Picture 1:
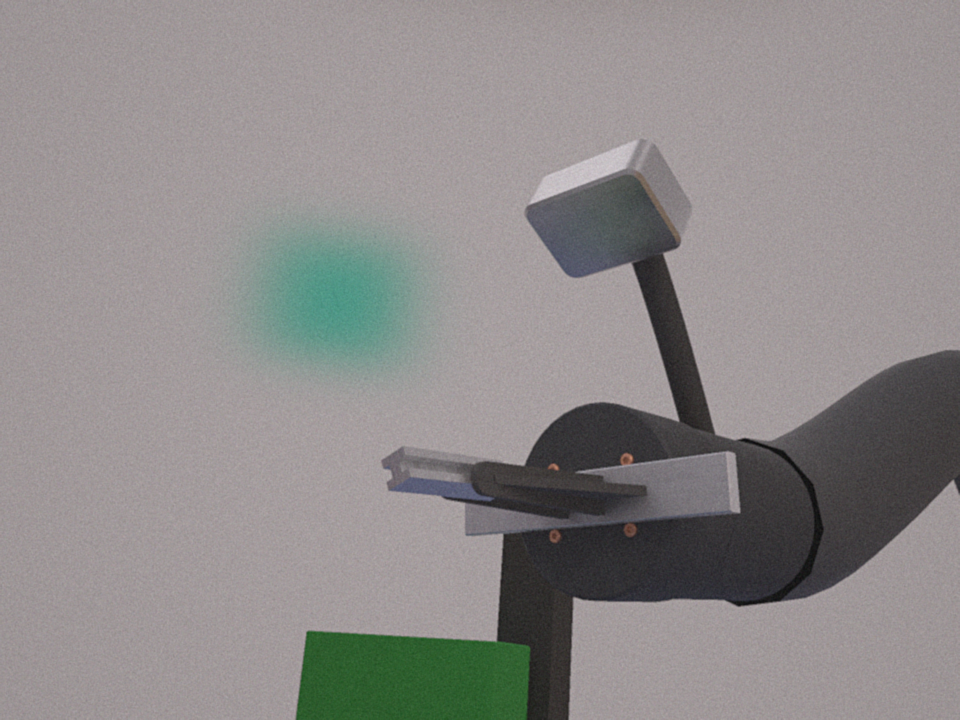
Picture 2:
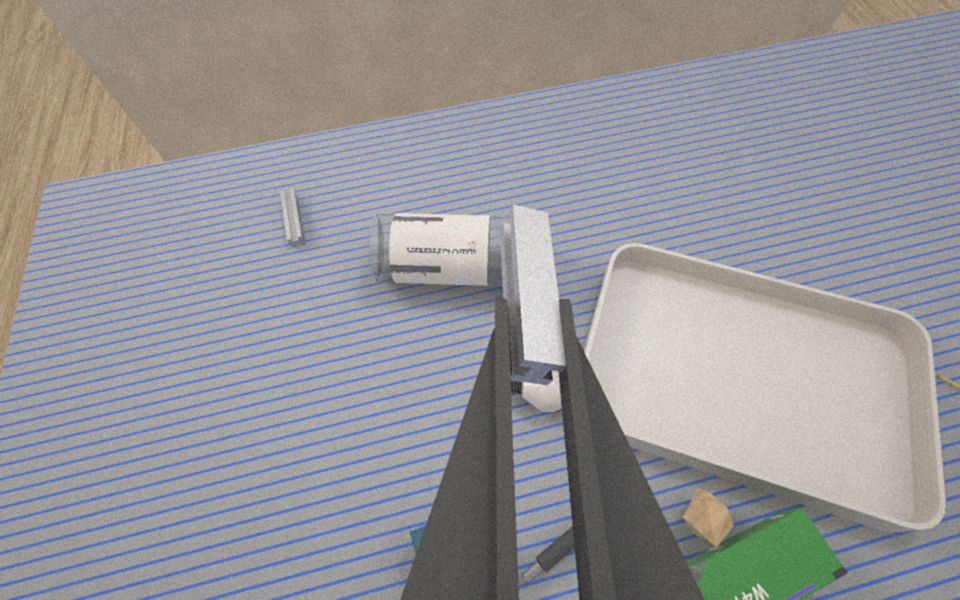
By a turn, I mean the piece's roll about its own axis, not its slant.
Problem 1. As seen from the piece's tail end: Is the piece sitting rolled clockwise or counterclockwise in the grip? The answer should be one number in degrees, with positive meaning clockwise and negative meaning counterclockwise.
19
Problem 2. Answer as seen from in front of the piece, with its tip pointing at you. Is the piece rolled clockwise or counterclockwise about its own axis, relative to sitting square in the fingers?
Counterclockwise
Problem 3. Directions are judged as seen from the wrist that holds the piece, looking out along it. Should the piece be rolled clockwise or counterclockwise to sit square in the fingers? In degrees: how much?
Counterclockwise, 19 deg
